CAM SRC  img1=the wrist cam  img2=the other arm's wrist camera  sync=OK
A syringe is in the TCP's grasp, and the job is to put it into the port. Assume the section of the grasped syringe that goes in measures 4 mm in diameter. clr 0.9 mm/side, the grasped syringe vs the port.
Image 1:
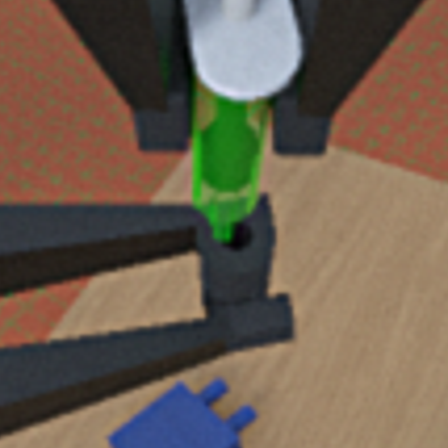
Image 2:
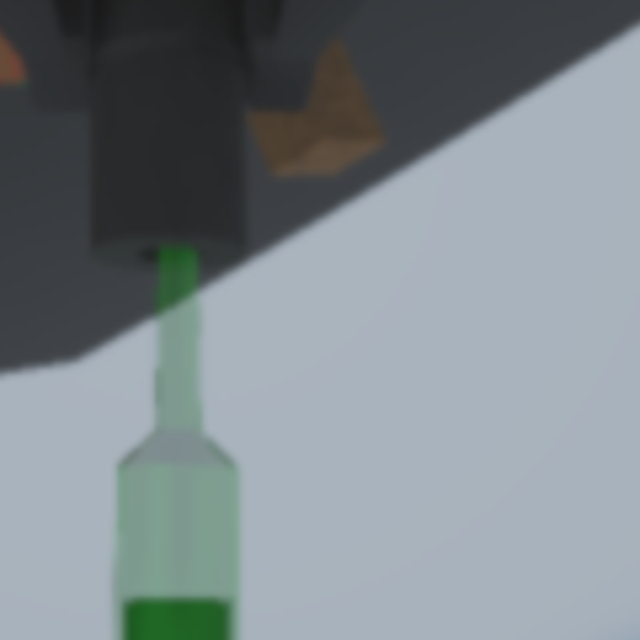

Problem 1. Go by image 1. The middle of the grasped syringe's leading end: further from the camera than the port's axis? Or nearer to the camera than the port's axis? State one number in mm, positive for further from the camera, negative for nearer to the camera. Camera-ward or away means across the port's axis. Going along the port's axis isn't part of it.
+0.4
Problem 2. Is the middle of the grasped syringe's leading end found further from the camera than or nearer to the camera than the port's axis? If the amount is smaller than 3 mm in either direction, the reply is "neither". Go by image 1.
neither
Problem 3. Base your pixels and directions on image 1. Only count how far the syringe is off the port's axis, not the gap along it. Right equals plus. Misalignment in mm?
-2.5 mm
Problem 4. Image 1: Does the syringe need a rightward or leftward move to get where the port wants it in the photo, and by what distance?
Rightward, 2.5 mm
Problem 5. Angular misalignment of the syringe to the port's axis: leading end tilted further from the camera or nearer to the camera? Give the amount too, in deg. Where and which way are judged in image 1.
0°
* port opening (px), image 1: [236, 235]
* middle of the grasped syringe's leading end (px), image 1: [221, 232]
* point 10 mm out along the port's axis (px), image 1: [237, 214]
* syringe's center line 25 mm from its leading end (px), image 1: [226, 176]
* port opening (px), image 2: [169, 254]
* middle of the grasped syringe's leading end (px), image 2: [178, 250]
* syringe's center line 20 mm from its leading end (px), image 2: [177, 485]
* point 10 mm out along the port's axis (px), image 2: [169, 368]
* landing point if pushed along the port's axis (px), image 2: [178, 248]
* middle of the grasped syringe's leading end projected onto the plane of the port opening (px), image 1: [221, 233]
